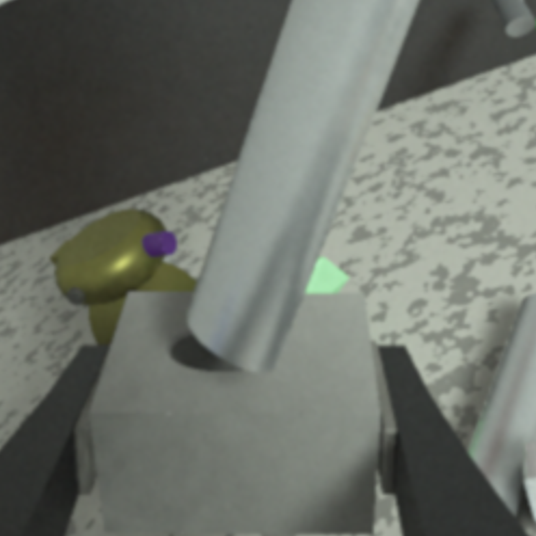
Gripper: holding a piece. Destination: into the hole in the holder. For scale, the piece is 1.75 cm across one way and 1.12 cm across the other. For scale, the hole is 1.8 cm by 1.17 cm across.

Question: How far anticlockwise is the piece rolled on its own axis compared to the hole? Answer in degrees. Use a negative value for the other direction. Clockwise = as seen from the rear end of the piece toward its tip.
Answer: -43.0
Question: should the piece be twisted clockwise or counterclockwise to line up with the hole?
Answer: counterclockwise
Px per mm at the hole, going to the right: 5.8
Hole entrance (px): (222,347)
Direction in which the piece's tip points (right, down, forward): [-0.32, 0.90, 0.29]
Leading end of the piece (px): (231,337)
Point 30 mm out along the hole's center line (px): (216,193)
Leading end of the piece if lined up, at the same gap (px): (219,286)
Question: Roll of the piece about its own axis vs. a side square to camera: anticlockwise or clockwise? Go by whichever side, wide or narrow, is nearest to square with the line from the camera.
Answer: Clockwise
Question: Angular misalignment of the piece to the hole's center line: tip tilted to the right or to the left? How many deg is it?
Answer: 19.3° left
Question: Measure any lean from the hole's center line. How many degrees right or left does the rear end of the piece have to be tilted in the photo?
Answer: 19.3° left.
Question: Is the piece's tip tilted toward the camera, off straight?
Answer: Yes.
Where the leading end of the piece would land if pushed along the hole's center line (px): (233,402)
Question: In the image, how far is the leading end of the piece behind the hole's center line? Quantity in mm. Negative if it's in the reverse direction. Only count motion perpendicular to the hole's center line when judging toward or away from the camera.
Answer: -13.9
